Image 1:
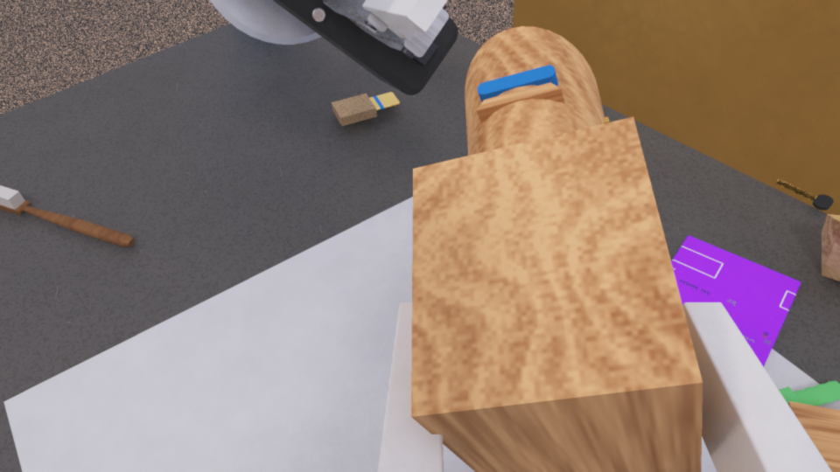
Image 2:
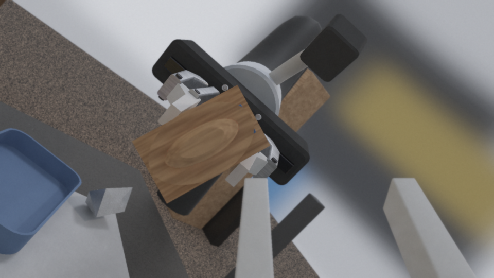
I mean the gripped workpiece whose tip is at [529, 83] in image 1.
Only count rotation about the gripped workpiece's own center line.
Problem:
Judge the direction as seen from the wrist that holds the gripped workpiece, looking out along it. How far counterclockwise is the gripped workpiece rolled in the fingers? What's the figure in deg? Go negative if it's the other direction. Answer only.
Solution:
20
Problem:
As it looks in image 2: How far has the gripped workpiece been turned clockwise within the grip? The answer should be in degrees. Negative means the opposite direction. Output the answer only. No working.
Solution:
20
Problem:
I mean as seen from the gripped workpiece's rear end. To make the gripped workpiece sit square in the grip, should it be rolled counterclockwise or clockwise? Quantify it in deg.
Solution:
clockwise, 20°
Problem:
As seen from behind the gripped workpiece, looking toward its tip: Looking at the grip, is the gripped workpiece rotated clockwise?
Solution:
no
